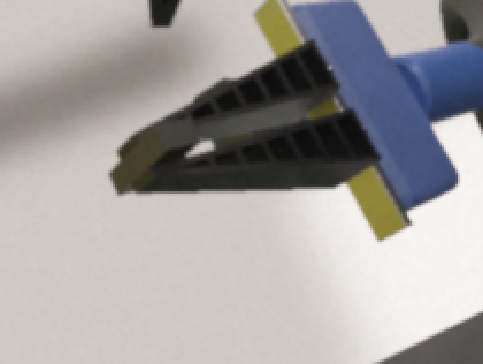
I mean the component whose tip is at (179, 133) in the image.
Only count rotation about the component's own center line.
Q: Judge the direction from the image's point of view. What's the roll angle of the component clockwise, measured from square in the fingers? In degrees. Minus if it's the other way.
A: 1
